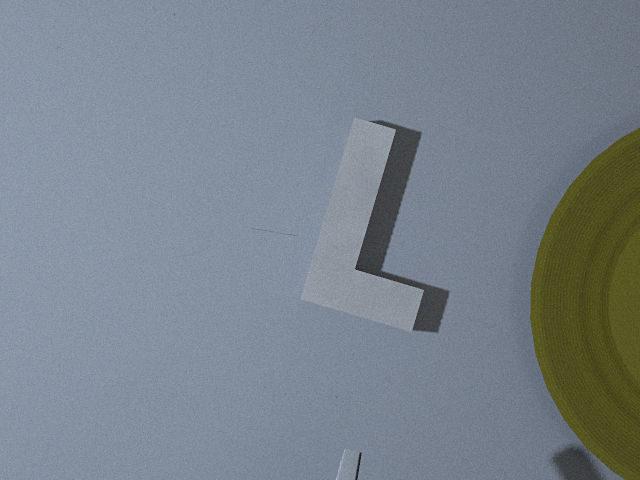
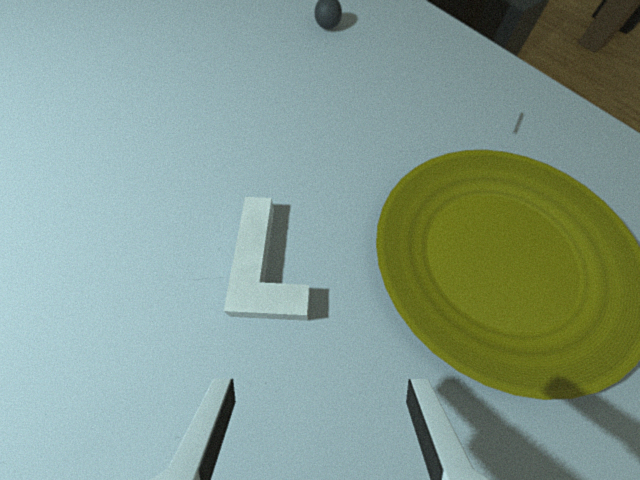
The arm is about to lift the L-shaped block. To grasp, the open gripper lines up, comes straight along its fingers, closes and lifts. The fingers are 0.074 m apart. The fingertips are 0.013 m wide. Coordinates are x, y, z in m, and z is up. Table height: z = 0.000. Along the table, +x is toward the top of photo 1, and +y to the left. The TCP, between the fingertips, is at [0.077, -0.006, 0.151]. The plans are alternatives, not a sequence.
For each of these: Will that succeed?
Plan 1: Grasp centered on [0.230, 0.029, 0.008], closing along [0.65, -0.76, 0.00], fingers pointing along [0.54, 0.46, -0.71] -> No
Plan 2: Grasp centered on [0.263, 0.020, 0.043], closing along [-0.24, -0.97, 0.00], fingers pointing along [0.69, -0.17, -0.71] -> No
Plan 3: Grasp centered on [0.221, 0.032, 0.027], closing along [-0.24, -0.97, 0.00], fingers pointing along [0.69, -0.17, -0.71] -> No
